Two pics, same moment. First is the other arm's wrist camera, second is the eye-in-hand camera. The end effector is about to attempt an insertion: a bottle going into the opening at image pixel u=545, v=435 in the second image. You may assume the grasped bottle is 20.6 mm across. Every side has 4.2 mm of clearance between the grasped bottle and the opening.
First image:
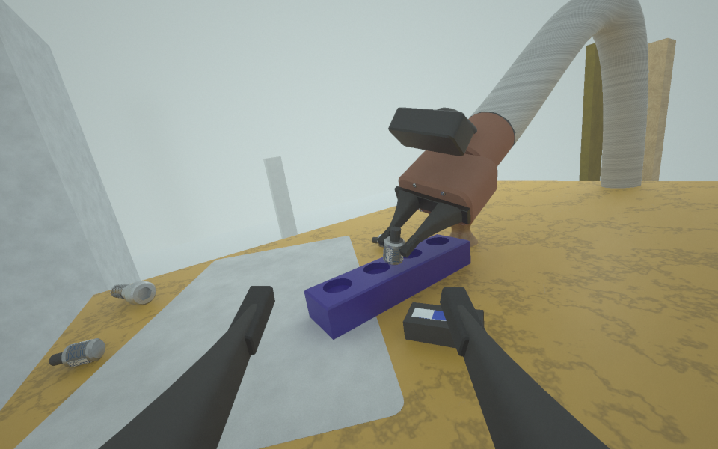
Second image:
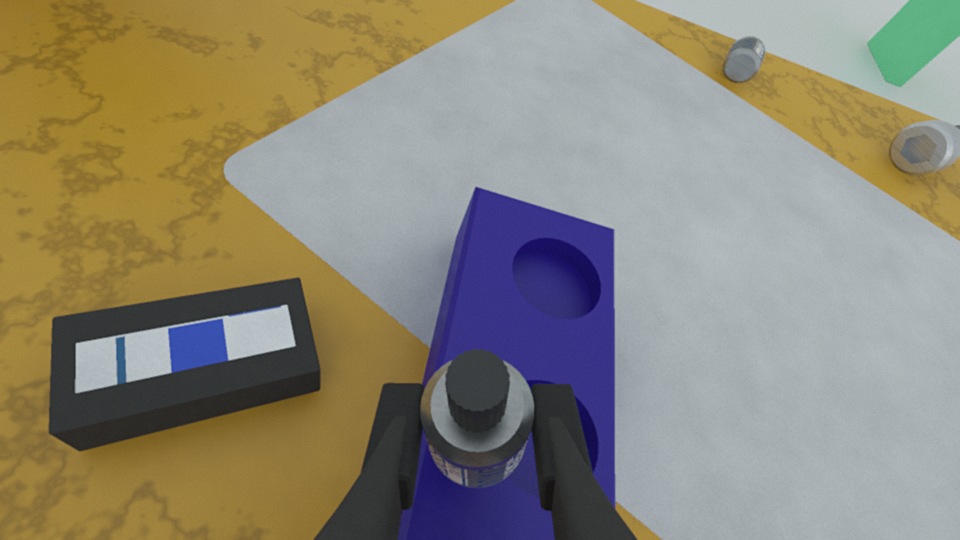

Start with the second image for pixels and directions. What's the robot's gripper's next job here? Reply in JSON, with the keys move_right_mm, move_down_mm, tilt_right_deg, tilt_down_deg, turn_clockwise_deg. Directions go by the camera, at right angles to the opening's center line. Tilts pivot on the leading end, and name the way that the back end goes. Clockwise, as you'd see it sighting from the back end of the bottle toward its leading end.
{"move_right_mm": 20.4, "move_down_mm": -4.8, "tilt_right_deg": 15, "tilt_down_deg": 0, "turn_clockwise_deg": 0}
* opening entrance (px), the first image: (376, 268)
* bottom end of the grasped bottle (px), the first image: (392, 260)
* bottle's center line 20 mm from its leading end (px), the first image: (394, 243)
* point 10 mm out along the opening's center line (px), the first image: (375, 259)
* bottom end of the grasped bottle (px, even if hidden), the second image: (477, 439)
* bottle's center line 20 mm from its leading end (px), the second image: (477, 411)
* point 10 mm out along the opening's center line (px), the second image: (560, 424)
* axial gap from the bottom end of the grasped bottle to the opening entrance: 10.6 mm
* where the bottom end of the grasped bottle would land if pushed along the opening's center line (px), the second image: (465, 450)
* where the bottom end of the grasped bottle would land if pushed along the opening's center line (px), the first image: (394, 270)
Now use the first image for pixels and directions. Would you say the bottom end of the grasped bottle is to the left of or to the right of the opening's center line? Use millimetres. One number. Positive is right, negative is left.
+17.9
